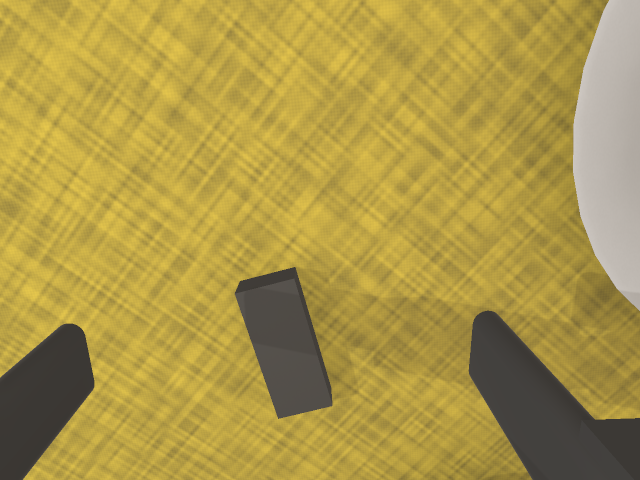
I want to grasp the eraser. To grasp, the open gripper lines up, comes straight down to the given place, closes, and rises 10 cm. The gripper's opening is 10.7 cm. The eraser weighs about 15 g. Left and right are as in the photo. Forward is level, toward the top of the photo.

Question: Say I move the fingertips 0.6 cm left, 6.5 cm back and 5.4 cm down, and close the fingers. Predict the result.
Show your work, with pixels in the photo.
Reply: Open fingertips: [158, 422] and [399, 414]
Their height above the table: 0.5 cm
Way in: clear.
The fingers overlap it by 0.8 cm from their tips.
They only catch its edge, so the first finger pushes it aside.
Answer: A finger catches its edge, and pushes it aside.
